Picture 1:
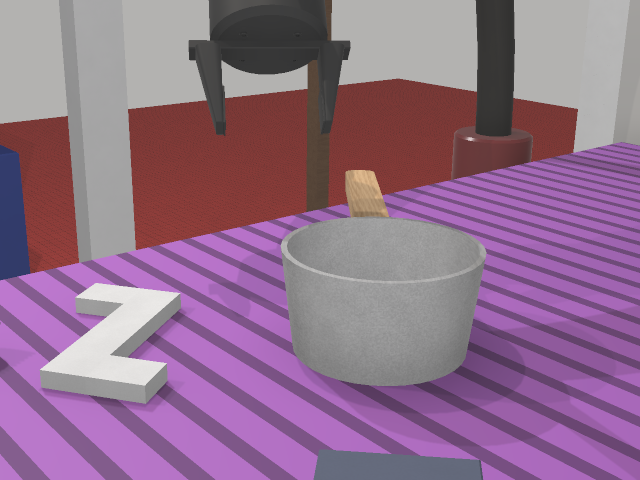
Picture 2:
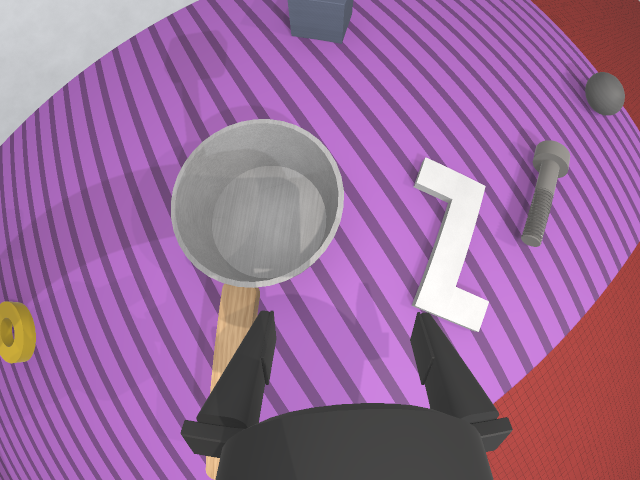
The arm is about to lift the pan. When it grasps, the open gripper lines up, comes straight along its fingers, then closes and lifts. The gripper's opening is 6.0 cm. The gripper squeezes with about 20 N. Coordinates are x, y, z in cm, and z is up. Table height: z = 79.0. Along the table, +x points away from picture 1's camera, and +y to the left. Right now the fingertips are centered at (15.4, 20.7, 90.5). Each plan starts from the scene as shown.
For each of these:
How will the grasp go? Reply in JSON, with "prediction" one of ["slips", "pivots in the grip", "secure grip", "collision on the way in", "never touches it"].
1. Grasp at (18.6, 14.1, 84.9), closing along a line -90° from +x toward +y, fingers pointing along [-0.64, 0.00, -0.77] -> {"prediction": "pivots in the grip"}
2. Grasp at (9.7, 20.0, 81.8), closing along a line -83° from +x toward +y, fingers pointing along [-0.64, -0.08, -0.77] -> {"prediction": "collision on the way in"}
